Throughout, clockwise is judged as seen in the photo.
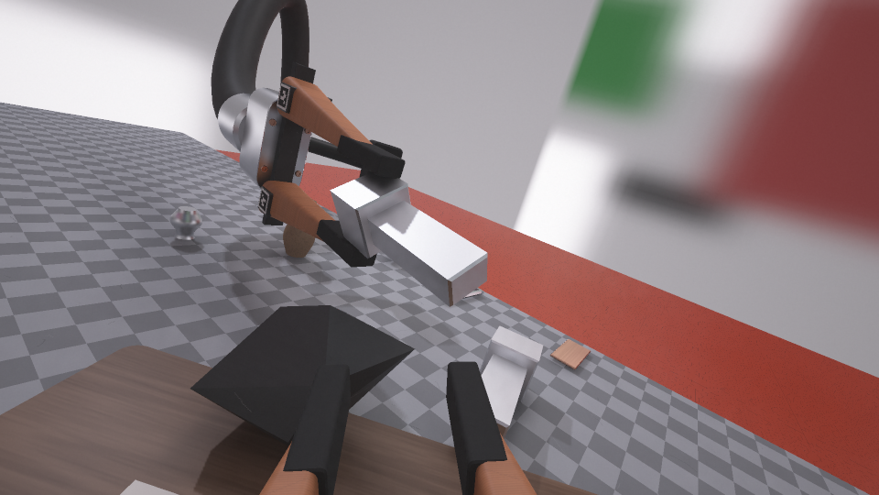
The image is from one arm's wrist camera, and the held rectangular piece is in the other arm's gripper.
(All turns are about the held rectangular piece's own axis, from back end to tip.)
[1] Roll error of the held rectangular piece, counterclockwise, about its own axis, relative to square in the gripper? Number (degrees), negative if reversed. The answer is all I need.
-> 31
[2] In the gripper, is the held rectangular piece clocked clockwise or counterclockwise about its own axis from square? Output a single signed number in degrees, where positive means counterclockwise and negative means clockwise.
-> 31
